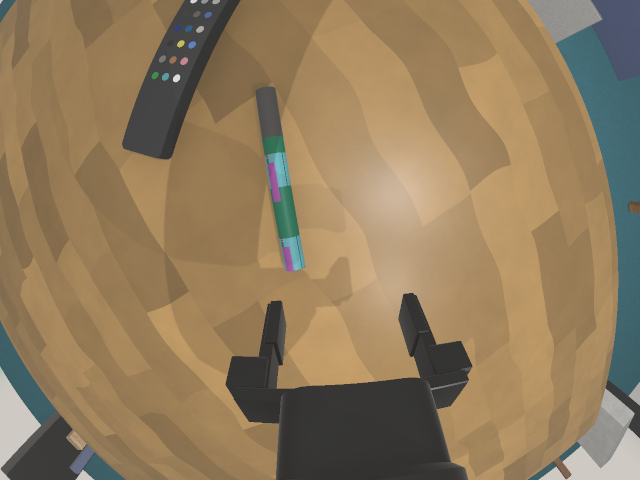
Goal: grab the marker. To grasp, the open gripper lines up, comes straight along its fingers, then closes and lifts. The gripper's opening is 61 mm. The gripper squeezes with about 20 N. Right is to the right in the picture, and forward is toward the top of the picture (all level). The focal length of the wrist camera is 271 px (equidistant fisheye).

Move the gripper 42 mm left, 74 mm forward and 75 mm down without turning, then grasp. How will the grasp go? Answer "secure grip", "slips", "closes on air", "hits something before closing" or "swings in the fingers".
secure grip

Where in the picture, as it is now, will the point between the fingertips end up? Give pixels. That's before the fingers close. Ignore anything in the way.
(279, 174)
